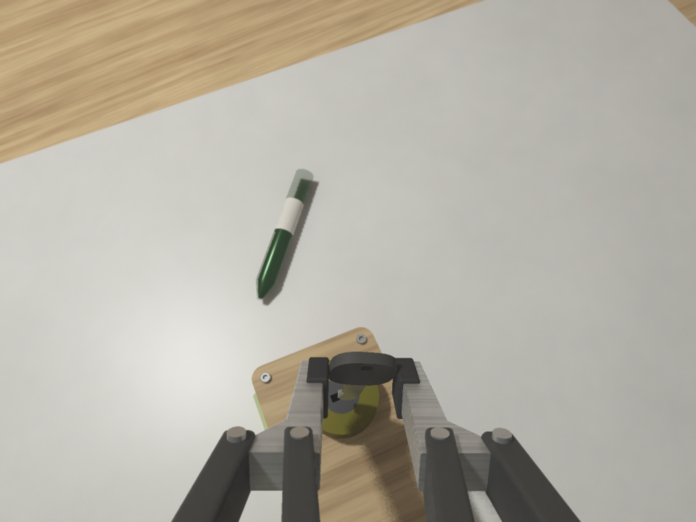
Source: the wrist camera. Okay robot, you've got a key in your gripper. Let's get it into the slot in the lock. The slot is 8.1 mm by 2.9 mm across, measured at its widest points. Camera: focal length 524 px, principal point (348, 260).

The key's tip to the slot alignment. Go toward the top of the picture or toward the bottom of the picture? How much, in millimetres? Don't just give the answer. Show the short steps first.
Tip at (344, 396), slot at (341, 395)
Gap along the axis ≈ 7.5 mm
Pushed straight in, it lands at (344, 401)
Its miss has a component of 6.4 px toward the bottom of the picture
Scale that way ≈ 2.69 px/mm
Offset = 6.4 / 2.69 = 2.4 mm
So: Up, 2.4 mm

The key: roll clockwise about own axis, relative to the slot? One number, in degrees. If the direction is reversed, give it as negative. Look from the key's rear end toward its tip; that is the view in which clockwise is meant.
23

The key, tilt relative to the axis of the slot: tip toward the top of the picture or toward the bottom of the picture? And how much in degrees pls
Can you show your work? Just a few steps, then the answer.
Tip at (344, 396)
30 mm back along its center line: (362, 369)
If it were straight, that would be at (347, 373)
The difference has a component of 5.0 px toward the top of the picture
At about 3.15 px/mm, that's 5.0 / 3.15 = 1.6 mm
Its rear end leans asin(1.6 / 30) = 3° that way, so its tip points toward the bottom of the picture
So: Down, 3 degrees
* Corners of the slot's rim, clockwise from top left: (329, 395), (349, 387), (352, 394), (332, 402)
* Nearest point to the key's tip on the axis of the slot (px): (341, 390)
